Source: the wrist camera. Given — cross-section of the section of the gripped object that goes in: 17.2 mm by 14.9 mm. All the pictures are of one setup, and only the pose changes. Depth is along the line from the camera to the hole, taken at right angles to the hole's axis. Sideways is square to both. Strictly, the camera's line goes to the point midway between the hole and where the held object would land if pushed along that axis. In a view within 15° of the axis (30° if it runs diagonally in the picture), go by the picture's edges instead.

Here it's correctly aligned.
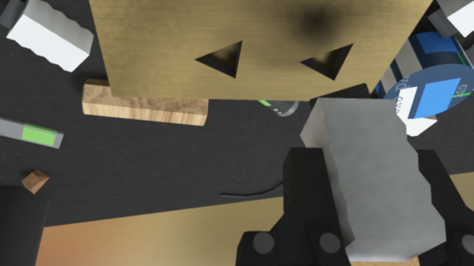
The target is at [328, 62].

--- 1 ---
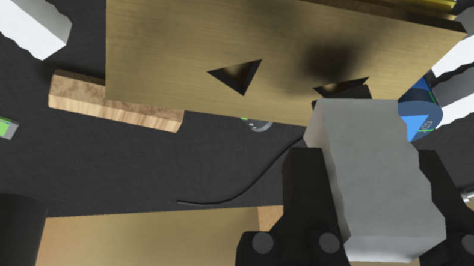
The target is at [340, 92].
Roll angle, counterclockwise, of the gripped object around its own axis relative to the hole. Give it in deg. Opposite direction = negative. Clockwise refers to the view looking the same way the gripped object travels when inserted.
13
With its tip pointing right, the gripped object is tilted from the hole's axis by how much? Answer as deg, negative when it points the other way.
0

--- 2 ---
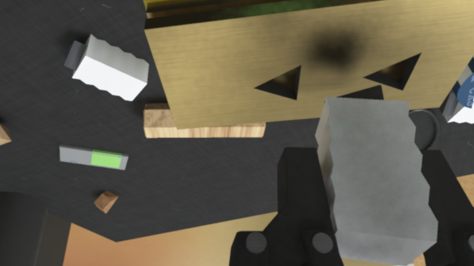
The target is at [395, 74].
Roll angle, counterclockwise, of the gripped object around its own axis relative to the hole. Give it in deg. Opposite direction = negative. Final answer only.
-3
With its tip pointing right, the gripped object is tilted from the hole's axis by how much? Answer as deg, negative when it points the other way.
7

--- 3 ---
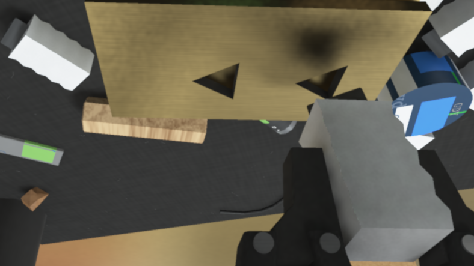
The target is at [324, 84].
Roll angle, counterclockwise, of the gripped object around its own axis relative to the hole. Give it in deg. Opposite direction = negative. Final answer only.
-1
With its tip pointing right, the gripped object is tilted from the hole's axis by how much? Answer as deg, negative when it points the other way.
-3

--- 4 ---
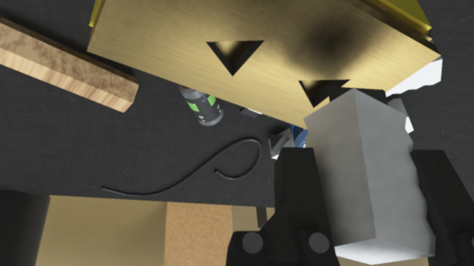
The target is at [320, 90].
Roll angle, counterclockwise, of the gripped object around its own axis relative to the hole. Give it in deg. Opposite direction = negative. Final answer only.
-1
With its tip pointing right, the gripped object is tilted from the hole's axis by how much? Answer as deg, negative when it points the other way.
6

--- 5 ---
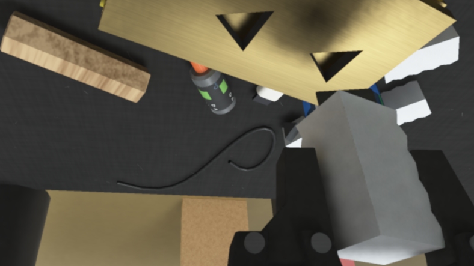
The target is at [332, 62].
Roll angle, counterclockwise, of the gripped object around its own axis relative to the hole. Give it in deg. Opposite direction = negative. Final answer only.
1
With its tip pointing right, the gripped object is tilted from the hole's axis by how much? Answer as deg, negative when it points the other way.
0

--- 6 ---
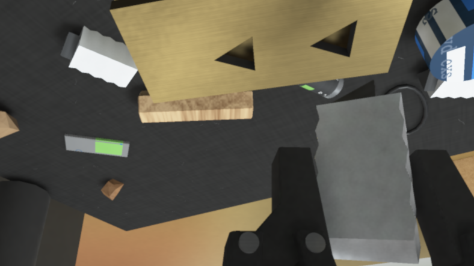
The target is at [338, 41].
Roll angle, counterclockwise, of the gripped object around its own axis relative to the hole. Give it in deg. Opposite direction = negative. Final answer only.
18
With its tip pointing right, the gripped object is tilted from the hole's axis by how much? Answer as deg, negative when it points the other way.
11

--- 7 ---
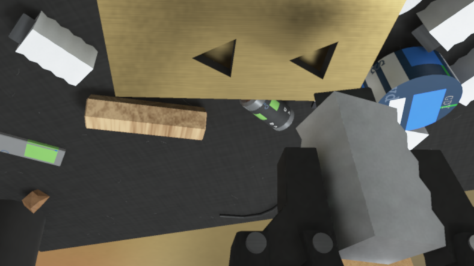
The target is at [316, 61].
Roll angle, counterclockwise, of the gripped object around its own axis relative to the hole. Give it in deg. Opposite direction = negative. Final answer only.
-18
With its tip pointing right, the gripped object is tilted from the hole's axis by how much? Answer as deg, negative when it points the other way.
3
